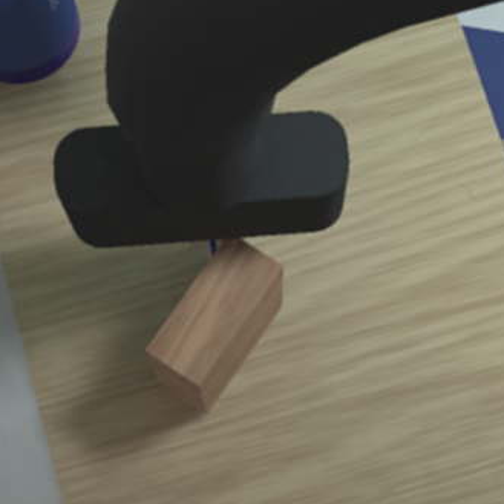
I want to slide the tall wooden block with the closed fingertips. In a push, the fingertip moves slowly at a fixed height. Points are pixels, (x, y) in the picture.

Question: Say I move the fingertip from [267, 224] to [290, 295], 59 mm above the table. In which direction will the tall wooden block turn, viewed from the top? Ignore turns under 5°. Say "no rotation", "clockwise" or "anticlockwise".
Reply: clockwise
